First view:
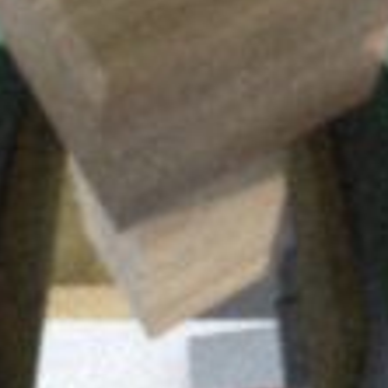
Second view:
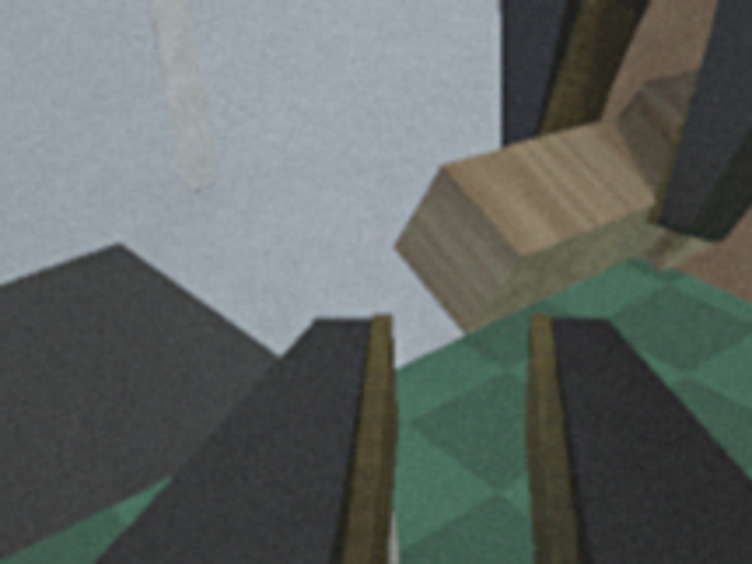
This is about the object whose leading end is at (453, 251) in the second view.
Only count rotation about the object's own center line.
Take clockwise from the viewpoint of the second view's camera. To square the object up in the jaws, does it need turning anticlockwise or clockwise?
Anticlockwise
